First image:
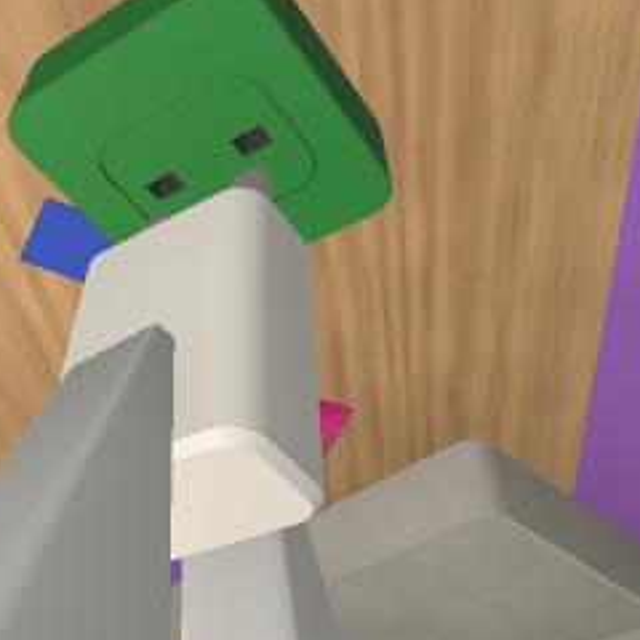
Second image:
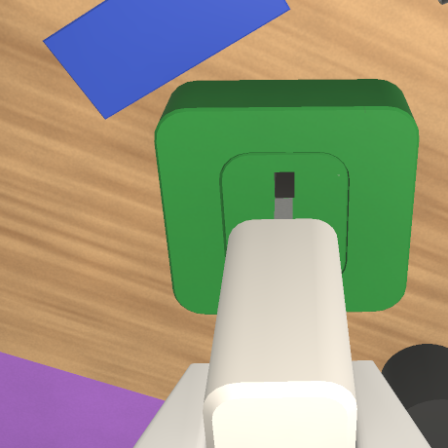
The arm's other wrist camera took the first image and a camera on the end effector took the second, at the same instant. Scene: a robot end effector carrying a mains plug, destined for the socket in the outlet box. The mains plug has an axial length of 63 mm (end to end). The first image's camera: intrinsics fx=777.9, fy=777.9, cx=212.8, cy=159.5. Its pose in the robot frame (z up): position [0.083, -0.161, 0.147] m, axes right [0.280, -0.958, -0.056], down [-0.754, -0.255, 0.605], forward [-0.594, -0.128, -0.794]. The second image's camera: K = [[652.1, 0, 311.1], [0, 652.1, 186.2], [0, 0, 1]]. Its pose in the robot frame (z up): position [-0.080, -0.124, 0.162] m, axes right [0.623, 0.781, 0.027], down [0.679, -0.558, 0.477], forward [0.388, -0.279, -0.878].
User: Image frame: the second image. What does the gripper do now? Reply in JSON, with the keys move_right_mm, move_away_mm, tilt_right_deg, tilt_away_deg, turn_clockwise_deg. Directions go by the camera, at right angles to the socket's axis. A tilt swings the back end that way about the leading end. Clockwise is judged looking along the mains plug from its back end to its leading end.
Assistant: {"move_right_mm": 0.0, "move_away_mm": 0.0, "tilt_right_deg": 0, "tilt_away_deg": 0, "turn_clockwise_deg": 0}
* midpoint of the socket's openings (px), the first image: [207, 164]
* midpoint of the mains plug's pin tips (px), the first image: [204, 200]
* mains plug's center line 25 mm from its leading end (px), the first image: [194, 296]
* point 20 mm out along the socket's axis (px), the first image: [200, 230]
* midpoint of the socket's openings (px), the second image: [285, 223]
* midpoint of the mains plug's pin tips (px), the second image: [284, 248]
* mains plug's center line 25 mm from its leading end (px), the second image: [284, 316]
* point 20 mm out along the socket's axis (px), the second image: [284, 269]
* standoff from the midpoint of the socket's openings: 11.5 mm
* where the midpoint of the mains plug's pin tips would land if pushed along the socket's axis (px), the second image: [285, 223]
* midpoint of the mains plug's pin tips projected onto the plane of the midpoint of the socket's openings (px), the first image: [207, 164]
